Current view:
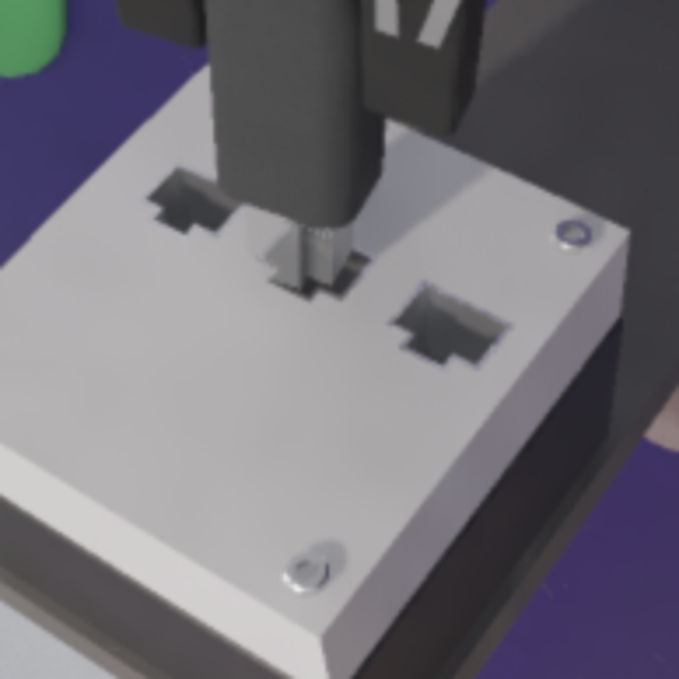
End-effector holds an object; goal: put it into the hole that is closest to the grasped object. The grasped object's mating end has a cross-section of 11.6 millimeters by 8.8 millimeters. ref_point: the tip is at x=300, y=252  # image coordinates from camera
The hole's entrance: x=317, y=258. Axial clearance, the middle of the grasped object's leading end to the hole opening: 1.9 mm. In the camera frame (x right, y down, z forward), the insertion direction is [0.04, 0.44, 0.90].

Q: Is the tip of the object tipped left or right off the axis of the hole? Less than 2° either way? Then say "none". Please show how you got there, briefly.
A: Tip at x=300, y=252
30 mm back along its center line: x=300, y=87
If it were straight, that would be at x=274, y=82
The difference has a component of 24.3 px right
At about 9.06 px/mm, that's 24.3 / 9.06 = 2.7 mm
Its tail end leans asin(2.7 / 30) = 5° that way, so its tip points left
Answer: Left
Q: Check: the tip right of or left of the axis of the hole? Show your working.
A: Tip at x=300, y=252, hole at x=317, y=258
Gap along the axis ≈ 1.9 mm
Pushed straight in, it lands at x=301, y=261
Its miss has a component of 16.2 px left
Scale that way ≈ 7.86 px/mm
Offset = 16.2 / 7.86 = 2.1 mm
Answer: Left
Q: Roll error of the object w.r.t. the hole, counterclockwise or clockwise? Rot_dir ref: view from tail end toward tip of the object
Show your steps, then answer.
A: Across its tip, its midline runs from x=259, y=237 to x=342, y=267
Matched to the hole, that would run from x=263, y=231 to x=337, y=273
So it's rolled about 11° counterclockwise
Answer: Counterclockwise
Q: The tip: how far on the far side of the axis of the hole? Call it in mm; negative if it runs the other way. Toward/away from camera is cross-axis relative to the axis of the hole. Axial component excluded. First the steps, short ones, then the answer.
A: Tip at x=300, y=252, hole at x=317, y=258
Gap along the axis ≈ 1.9 mm
Pushed straight in, it lands at x=301, y=261
Its miss has a component of 1.2 px toward the camera
Scale that way ≈ 5.97 px/mm
Offset = 1.2 / 5.97 = 0.2 mm
Answer: -0.2
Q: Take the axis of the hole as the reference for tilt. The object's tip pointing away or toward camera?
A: away
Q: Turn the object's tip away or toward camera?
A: toward
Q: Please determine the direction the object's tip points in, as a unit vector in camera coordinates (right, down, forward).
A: [-0.06, 0.41, 0.91]
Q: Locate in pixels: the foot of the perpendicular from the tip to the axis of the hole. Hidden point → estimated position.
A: x=316, y=248
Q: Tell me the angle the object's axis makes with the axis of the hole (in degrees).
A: 6°
